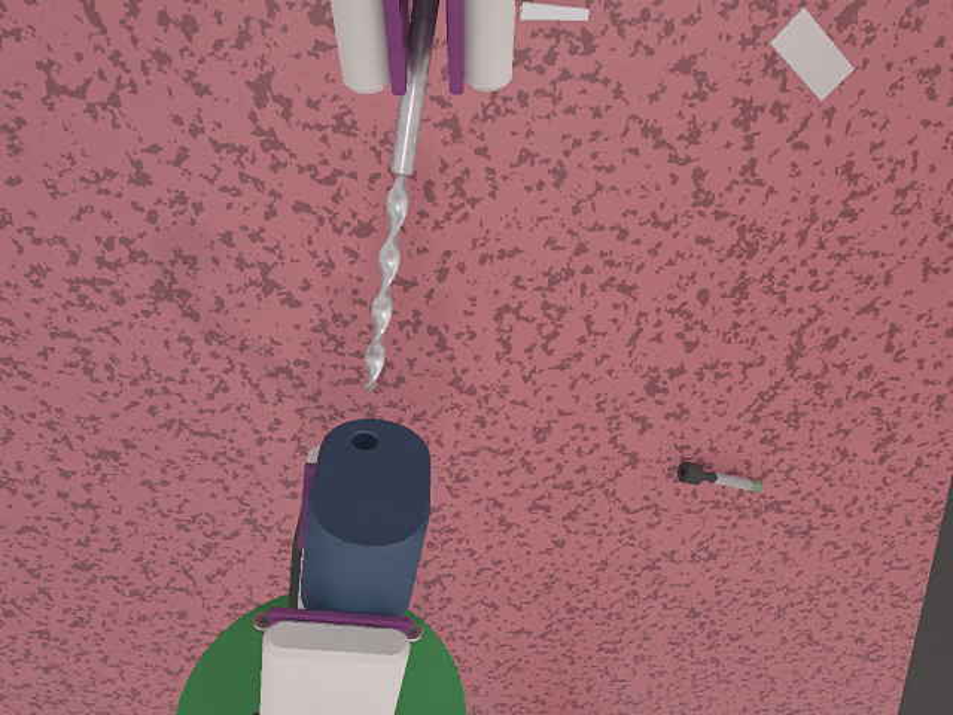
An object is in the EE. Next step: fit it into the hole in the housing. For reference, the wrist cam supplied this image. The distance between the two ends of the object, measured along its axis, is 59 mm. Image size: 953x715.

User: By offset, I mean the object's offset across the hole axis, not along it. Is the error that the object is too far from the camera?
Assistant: Yes
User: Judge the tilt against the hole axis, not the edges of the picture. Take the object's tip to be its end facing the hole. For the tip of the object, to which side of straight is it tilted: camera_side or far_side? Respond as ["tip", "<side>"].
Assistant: ["tip", "camera_side"]
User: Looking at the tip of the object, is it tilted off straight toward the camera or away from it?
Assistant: Toward
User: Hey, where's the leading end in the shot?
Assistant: (370, 387)
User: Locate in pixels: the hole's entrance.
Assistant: (365, 440)
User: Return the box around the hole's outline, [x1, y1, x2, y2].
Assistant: [352, 431, 378, 448]
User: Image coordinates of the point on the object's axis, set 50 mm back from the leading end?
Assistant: (423, 22)
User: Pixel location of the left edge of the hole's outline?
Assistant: (352, 438)
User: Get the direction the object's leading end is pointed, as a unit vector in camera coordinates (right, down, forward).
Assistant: [-0.20, 0.88, 0.44]
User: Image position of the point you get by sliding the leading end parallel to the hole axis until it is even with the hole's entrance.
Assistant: (363, 435)
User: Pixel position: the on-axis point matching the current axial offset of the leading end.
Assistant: (372, 391)
